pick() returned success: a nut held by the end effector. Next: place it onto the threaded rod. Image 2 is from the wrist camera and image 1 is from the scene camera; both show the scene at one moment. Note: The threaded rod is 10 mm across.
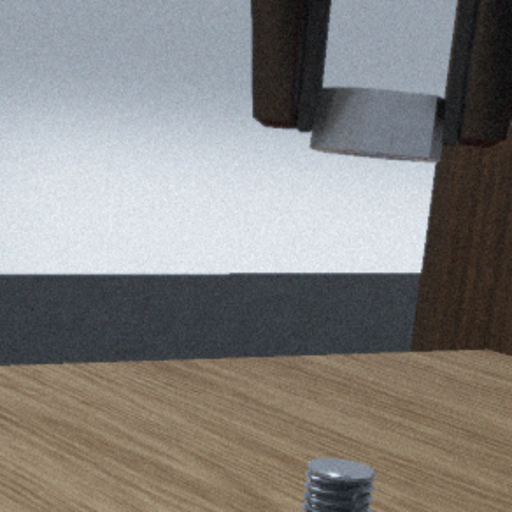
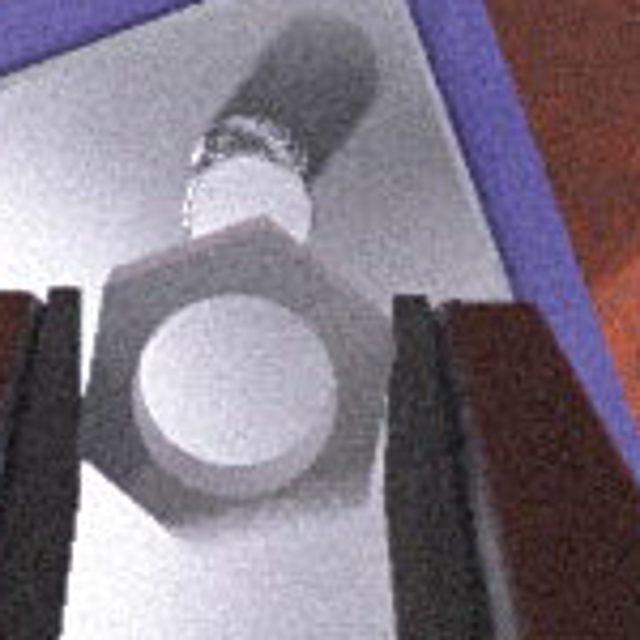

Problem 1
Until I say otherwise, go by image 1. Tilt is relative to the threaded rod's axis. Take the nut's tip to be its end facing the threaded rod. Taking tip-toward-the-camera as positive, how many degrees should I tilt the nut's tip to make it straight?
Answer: -5 degrees
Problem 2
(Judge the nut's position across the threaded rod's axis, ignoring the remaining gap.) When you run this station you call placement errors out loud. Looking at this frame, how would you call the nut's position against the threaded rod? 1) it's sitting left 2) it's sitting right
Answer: 1
